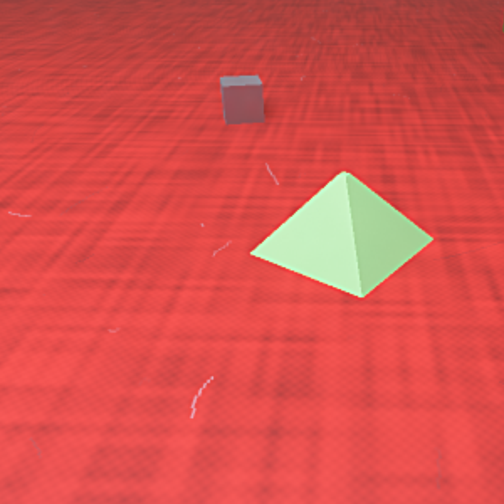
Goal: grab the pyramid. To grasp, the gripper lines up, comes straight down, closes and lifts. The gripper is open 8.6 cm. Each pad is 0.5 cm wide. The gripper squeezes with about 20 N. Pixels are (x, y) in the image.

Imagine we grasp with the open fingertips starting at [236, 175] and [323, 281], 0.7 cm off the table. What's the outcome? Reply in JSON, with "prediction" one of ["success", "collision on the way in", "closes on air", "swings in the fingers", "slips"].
{"prediction": "slips"}
